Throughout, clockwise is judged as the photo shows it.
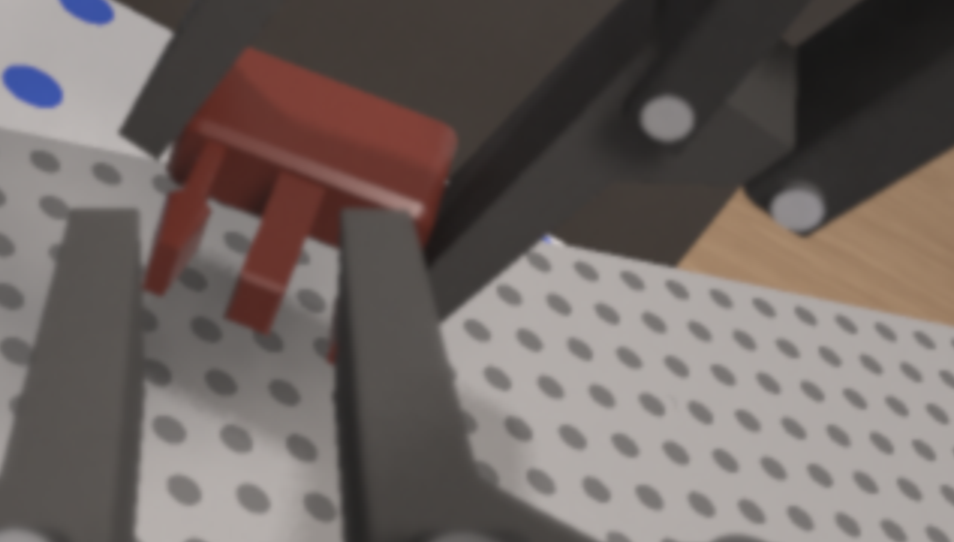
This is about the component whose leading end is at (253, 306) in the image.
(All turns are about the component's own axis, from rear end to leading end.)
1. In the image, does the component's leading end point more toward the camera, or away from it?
Toward

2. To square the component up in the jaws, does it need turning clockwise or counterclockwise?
Clockwise
